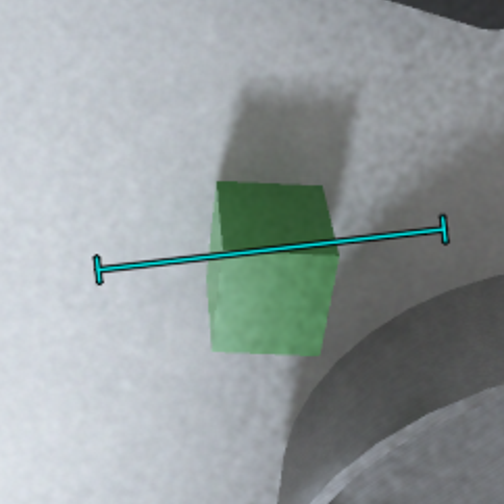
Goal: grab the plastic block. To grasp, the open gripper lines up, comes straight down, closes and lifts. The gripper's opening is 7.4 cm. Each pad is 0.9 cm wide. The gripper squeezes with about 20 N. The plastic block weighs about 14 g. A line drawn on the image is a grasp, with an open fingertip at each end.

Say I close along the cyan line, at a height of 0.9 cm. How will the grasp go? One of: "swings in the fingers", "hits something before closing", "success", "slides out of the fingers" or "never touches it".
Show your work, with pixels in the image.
Open fingertips: (98, 269) and (444, 229)
Way in: clear.
The fingers overlap it by 1.9 cm from their tips.
Width at the pads: 2.4 cm
Once gripped, the pads press on it about 10° from head-on.
Weight: about 14 g
Center of mass: (267, 268), 0.1 cm horizontally from the middle of where it's gripped
The pads can hold that.
Answer: success
